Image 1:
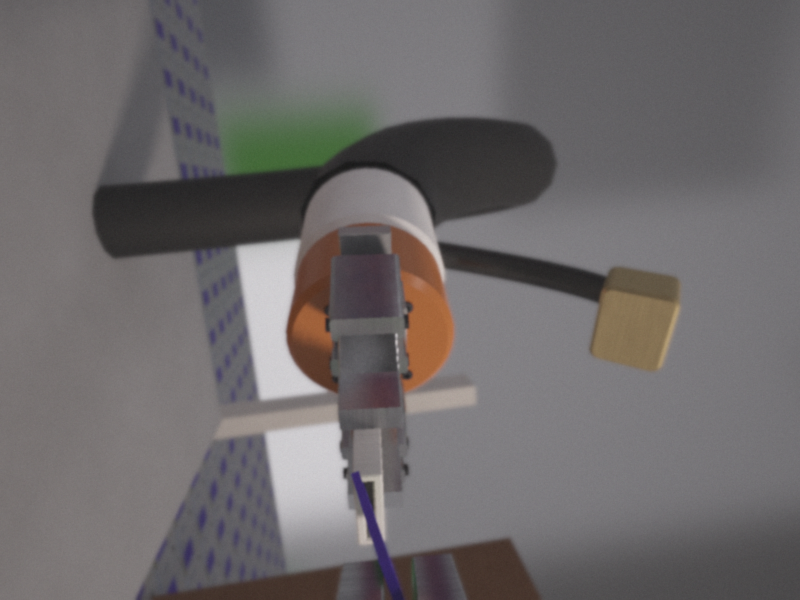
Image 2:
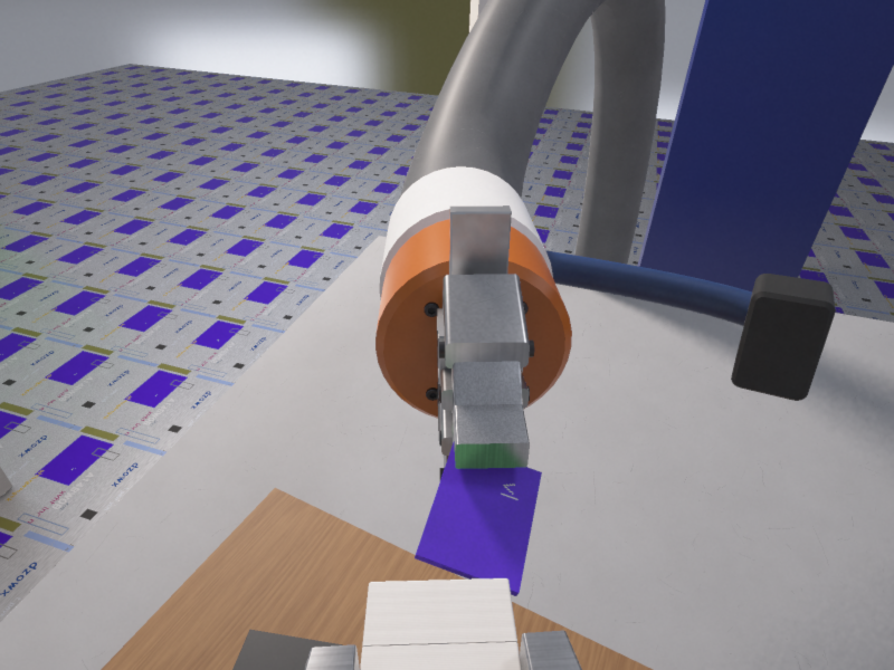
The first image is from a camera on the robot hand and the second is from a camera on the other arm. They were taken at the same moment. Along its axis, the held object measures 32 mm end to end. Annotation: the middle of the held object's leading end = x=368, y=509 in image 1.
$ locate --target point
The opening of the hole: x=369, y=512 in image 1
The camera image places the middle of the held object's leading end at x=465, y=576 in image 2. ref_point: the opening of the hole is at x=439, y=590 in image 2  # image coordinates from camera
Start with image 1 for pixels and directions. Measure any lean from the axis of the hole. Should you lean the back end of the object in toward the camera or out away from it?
away
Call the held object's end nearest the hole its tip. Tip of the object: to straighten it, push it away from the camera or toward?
Toward
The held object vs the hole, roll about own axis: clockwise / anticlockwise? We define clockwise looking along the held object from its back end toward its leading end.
anticlockwise
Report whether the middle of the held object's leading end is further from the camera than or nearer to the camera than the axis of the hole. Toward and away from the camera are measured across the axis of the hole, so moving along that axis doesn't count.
nearer
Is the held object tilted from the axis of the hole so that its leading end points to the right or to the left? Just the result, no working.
left
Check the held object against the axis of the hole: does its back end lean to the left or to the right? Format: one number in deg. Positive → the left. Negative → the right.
-12
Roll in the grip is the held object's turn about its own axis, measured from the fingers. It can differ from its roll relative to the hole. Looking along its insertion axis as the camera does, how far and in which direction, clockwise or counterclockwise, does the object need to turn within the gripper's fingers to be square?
It needs to turn 14° clockwise in the fingers.
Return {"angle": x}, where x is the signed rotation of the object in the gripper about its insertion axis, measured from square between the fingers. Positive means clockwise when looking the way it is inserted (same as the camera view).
{"angle": -14}
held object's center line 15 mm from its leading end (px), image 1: x=381, y=549
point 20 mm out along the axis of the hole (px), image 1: x=370, y=587
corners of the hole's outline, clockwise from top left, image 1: x=362, y=482, x=372, y=482, x=376, y=539, x=366, y=539
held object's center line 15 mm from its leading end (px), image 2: x=481, y=515
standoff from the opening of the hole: 3.3 mm
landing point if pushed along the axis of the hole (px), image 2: x=466, y=589
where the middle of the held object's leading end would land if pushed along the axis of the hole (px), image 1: x=368, y=498
